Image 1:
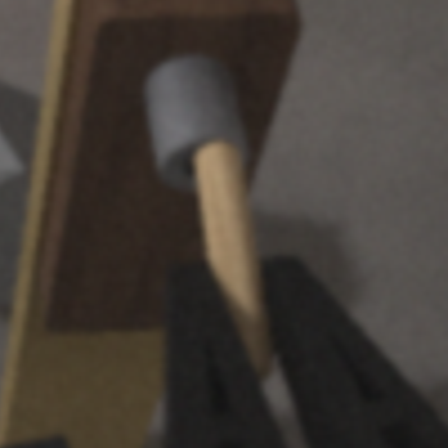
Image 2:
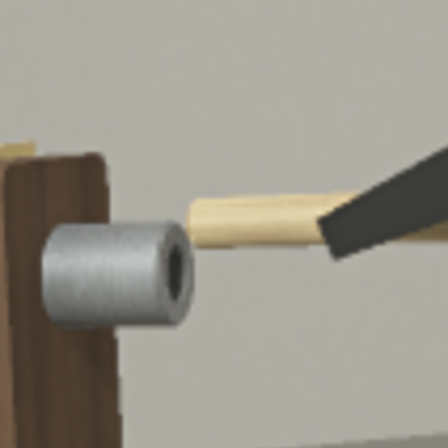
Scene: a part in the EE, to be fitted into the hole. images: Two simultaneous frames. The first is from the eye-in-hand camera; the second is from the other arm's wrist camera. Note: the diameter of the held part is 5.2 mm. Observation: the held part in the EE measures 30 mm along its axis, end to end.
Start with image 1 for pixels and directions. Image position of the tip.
[216, 151]
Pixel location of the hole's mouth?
[204, 165]
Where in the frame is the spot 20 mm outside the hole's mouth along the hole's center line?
[233, 309]
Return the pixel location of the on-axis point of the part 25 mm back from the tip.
[245, 340]
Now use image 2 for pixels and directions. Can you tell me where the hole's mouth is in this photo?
[177, 273]
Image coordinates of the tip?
[192, 224]
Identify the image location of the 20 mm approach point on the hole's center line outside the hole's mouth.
[367, 267]
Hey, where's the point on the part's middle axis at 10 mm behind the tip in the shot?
[284, 221]
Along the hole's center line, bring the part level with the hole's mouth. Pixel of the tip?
[175, 224]
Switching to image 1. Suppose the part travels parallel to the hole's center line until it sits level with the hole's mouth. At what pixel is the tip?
[214, 139]
